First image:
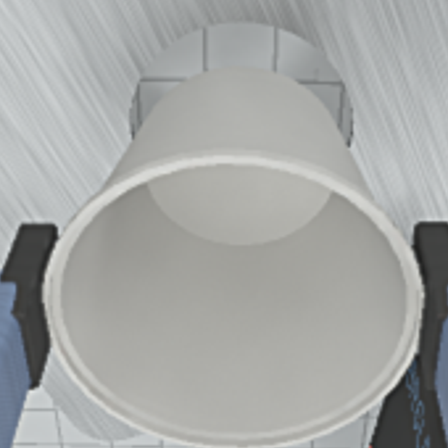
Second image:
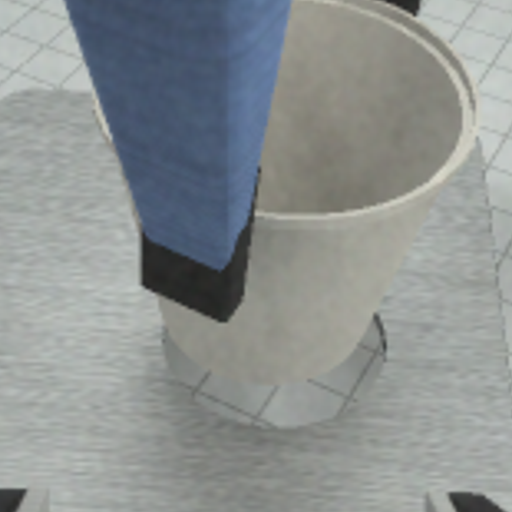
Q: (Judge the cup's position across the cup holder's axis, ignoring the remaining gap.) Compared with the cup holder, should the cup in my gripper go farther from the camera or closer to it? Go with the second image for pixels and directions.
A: It should go closer to the camera.
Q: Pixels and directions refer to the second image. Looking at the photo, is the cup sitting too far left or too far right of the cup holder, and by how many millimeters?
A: Too far left, 2.6 mm
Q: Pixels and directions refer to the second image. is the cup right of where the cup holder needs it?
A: no
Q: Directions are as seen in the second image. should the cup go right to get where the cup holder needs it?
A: yes
